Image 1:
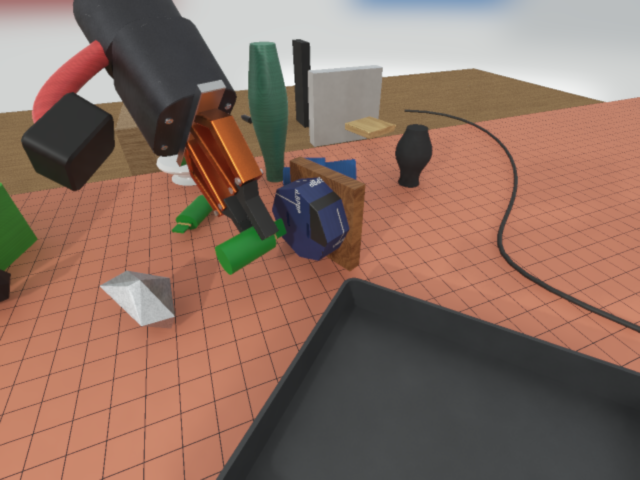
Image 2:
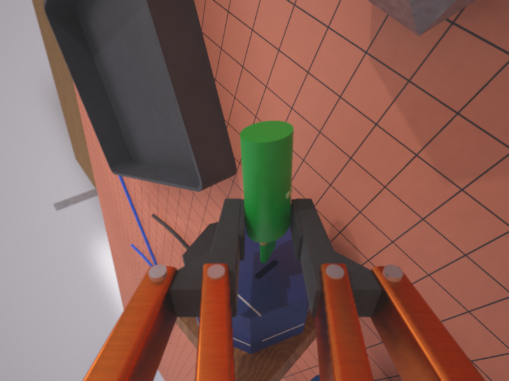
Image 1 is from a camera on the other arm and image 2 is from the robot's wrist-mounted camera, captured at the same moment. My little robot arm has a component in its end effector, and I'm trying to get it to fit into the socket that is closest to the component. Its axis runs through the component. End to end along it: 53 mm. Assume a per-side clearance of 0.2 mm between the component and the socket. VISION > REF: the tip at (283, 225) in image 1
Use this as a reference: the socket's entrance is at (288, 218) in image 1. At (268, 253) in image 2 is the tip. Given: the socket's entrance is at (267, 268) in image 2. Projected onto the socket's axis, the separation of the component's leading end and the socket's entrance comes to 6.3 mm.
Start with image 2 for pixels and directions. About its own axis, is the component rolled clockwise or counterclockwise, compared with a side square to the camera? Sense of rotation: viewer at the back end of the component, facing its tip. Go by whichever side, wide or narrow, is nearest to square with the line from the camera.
clockwise
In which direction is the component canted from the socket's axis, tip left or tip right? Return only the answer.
right
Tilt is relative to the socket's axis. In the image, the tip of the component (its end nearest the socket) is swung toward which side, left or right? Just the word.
right
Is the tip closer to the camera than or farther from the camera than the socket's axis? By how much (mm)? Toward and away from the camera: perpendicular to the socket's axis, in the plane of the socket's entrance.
3 mm farther
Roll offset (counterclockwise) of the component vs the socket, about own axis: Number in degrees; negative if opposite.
20.2
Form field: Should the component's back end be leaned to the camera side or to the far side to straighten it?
The back end should be leaned 2.0° to the camera side.
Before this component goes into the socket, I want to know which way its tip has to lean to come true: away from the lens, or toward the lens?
Away from the lens
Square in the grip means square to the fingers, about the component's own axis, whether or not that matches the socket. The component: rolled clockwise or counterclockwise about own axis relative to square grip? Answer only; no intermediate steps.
clockwise
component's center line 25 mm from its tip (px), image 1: (257, 241)
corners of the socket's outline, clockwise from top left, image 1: (286, 210), (288, 212), (289, 226), (287, 225)
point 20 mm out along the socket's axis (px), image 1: (267, 229)
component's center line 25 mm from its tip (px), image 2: (268, 203)
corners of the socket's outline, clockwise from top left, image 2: (253, 275), (274, 258), (279, 262), (258, 279)
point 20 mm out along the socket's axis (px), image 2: (268, 233)
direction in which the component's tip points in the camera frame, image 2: [0.04, 0.86, 0.51]
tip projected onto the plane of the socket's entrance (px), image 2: (268, 263)
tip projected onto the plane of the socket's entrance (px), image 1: (289, 222)
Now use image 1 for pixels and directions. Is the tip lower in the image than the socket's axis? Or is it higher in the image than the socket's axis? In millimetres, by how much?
3 mm lower
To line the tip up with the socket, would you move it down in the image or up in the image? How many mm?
3 mm up
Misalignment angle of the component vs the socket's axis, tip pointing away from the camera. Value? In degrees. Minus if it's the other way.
1.9
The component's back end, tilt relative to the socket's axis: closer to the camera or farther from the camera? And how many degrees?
1.9° closer
